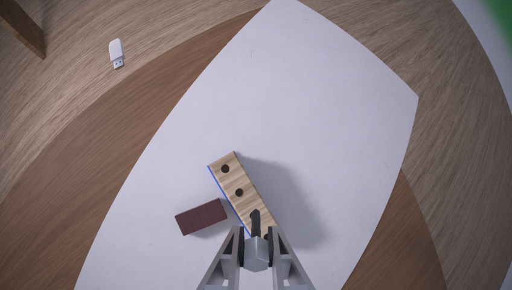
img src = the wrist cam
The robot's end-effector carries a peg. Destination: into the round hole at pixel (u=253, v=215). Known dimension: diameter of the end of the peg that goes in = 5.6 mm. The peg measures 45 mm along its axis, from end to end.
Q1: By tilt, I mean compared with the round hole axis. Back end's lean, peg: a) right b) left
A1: b

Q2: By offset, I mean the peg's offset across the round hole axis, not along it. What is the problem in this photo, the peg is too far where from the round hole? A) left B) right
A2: A

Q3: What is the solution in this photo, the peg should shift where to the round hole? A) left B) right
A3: B

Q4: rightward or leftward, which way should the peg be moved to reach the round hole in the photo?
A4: rightward

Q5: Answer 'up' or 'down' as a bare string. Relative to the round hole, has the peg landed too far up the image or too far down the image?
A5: up

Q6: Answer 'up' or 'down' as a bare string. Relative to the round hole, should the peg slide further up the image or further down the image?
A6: down

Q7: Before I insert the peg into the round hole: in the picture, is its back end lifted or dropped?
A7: Dropped

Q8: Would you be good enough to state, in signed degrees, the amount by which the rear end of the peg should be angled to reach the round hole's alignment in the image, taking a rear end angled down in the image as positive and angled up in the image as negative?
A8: -33°

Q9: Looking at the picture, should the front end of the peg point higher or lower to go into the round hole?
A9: lower
